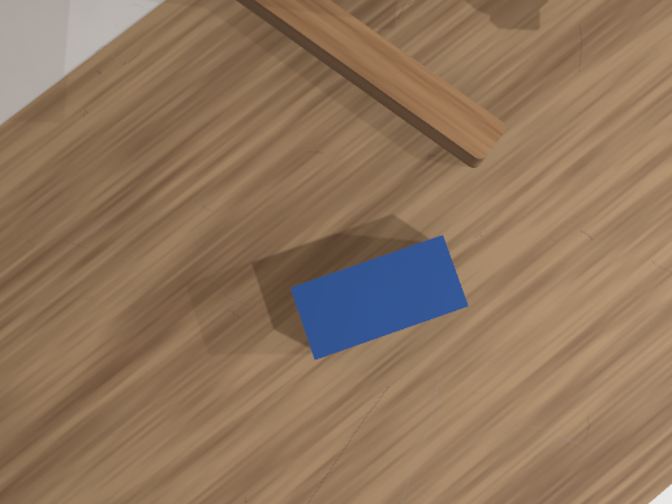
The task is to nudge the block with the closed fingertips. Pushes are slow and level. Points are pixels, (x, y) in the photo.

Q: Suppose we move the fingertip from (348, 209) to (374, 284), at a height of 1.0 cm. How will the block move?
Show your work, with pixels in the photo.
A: In the photo, it goes mostly down.
The center of mass is at (378, 297).
The push's line passes through the center of mass.
Pushing down, through the center of mass, slides it with almost no turn.
Answer: It slides along with almost no turn.
